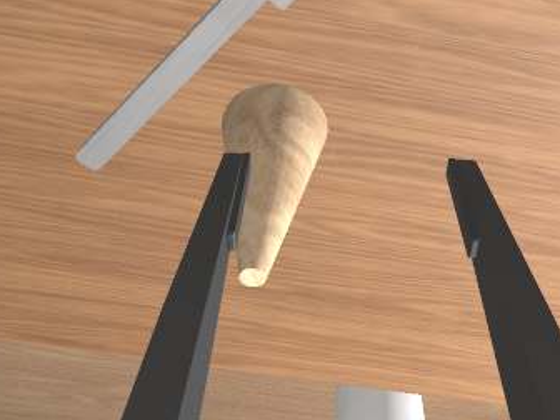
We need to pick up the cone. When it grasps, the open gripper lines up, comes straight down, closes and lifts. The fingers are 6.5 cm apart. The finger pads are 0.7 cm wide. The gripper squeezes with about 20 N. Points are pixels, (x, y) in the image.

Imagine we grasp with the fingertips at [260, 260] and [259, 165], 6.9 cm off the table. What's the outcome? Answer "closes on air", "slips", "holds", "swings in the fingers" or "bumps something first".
holds
